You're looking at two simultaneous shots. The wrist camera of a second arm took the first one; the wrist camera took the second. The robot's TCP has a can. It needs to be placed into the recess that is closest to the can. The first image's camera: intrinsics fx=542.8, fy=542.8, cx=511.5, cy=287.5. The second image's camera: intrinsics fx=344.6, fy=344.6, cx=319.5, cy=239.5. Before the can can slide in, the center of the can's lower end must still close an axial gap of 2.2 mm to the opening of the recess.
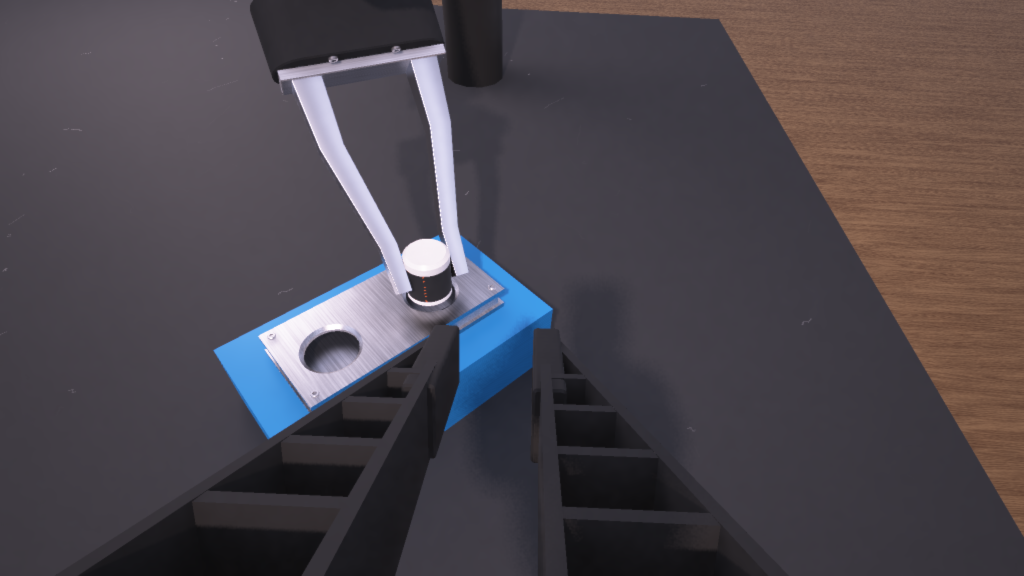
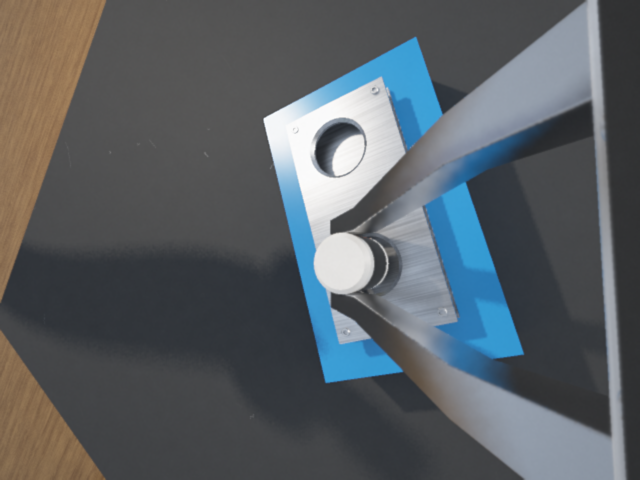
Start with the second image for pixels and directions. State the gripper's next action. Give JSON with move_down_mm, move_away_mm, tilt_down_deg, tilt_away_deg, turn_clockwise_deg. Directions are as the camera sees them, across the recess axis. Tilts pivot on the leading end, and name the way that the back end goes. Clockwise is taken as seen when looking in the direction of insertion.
{"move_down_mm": 0.9, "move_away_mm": -2.2, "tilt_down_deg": 0, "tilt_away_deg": 0, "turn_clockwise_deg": 0}
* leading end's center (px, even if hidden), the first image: [430, 291]
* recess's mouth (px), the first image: [430, 291]
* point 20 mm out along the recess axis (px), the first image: [427, 267]
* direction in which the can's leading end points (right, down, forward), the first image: [-0.03, 0.70, 0.71]
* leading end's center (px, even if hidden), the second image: [363, 263]
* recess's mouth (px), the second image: [369, 265]
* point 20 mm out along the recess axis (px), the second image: [355, 265]
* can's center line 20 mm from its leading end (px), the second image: [349, 263]
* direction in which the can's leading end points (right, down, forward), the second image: [0.43, 0.06, 0.90]
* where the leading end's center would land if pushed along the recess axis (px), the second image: [365, 263]
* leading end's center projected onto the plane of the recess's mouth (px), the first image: [430, 294]

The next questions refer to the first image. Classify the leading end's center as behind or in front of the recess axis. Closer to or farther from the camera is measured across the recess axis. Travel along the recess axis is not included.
in front

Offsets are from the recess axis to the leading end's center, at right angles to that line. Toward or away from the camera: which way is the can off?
Toward the camera
